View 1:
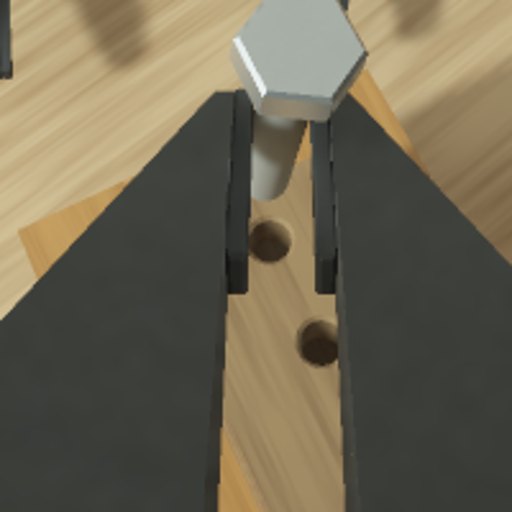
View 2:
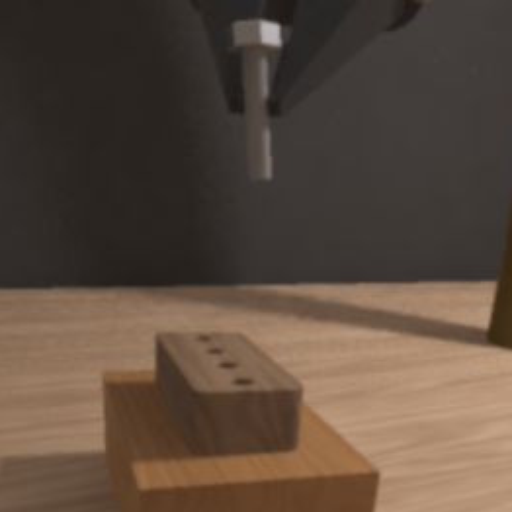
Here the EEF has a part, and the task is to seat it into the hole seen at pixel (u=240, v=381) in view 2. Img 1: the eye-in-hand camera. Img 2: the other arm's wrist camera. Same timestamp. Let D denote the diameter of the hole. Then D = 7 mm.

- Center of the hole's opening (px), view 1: [270, 240]
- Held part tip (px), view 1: [263, 176]
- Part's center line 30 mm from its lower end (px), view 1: [293, 71]
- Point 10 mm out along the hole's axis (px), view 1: [269, 218]
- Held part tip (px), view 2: [259, 179]
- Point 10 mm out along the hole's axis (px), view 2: [242, 348]
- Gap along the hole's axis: 56.1 mm
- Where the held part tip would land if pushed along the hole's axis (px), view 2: [248, 371]
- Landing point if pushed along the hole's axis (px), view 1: [267, 311]

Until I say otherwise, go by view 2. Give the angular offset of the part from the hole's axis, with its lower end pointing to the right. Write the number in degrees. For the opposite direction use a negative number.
+7

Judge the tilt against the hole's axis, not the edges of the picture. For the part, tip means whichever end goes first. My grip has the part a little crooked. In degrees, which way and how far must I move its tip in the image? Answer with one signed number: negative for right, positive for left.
7°

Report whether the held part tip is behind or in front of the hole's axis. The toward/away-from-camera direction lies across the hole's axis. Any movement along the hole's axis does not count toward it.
Behind

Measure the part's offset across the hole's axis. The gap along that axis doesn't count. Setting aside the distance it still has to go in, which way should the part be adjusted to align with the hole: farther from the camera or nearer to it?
Nearer
